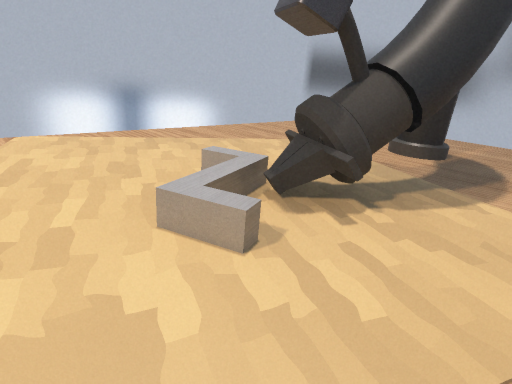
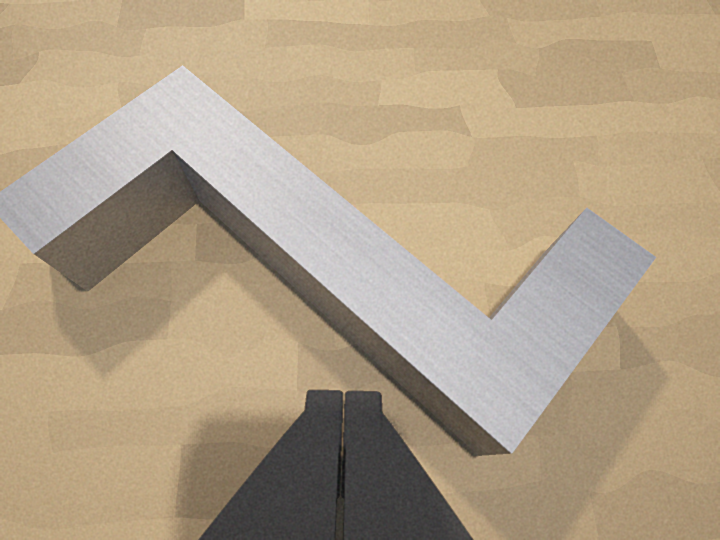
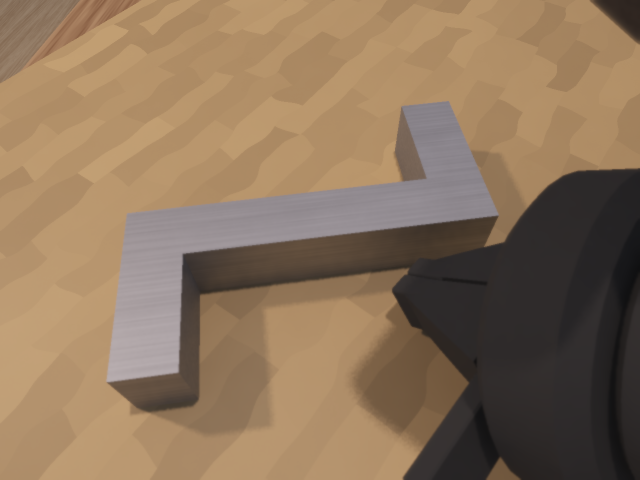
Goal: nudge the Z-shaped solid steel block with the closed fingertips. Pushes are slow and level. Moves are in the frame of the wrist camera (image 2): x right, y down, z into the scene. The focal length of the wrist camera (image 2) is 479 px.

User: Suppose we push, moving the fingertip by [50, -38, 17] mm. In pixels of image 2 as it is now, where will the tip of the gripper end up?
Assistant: [524, 261]

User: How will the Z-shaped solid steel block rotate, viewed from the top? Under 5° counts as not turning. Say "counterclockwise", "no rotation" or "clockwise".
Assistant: counterclockwise
